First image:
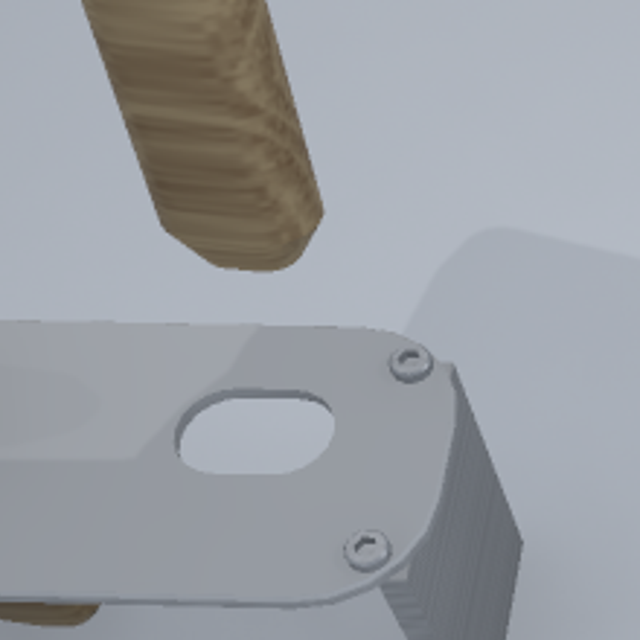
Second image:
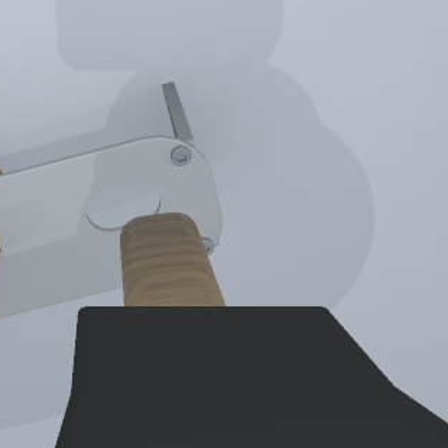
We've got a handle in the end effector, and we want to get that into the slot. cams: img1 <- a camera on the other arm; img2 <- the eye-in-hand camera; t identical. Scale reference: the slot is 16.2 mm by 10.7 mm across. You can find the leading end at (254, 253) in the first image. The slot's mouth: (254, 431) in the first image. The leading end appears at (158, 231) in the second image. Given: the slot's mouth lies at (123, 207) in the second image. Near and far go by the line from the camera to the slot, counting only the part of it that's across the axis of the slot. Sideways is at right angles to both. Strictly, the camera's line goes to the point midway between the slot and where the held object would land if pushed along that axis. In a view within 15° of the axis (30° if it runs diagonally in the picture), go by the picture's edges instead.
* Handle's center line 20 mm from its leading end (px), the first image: (189, 47)
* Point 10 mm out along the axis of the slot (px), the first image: (218, 366)
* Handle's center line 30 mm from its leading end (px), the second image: (169, 286)
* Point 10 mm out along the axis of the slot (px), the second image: (126, 230)
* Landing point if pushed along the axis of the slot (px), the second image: (147, 181)
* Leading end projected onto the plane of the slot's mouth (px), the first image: (325, 397)
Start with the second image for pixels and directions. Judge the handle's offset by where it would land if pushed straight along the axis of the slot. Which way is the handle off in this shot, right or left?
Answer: It's off to the right.
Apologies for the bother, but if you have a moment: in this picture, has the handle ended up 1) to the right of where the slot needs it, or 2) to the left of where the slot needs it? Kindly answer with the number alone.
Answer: 1
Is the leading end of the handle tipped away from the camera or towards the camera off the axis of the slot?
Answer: Away
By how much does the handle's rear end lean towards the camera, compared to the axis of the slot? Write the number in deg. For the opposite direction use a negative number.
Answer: 14.1
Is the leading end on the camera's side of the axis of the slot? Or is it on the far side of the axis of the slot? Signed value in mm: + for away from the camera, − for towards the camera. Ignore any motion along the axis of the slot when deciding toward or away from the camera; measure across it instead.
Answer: -5.0
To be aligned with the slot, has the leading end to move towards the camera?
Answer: No
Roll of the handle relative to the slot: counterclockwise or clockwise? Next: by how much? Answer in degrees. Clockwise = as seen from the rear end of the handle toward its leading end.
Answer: Clockwise, 7.4°
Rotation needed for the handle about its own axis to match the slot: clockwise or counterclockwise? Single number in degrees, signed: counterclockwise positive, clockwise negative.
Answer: 7.4
